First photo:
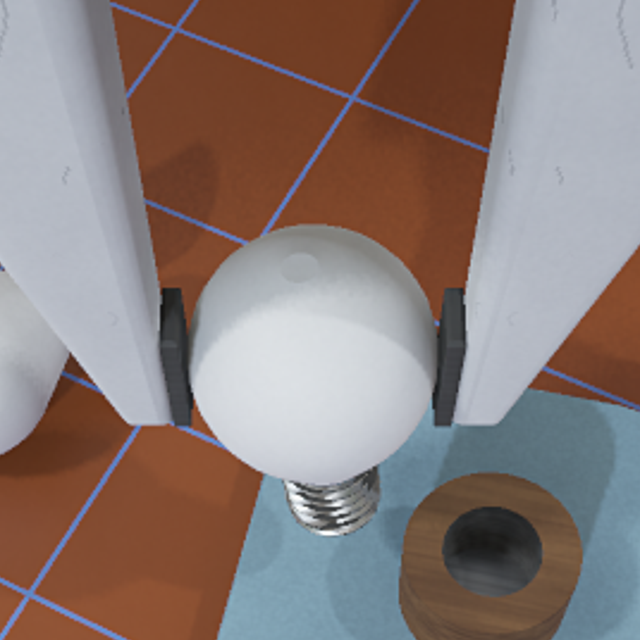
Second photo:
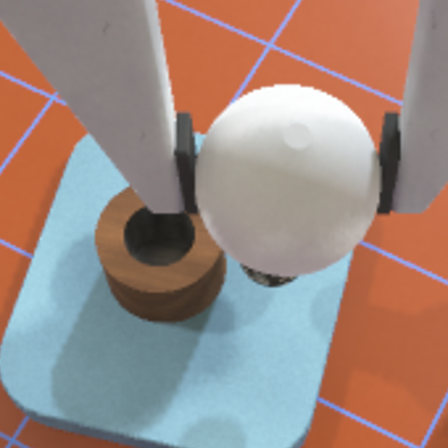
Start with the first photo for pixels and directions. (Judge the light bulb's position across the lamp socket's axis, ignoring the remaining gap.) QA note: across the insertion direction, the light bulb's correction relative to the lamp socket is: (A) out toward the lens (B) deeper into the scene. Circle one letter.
A
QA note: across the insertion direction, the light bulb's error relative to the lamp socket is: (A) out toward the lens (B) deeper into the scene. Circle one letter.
B
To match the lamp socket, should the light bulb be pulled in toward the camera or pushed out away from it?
Pulled in
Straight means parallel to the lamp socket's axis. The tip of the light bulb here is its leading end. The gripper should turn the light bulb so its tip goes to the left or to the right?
So the tip goes to the left.
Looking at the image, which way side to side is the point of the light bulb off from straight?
Right
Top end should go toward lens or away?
toward
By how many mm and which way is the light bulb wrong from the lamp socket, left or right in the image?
20.5 mm left
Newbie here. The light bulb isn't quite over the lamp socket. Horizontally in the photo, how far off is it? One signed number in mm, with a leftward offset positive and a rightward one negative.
+20.5 mm
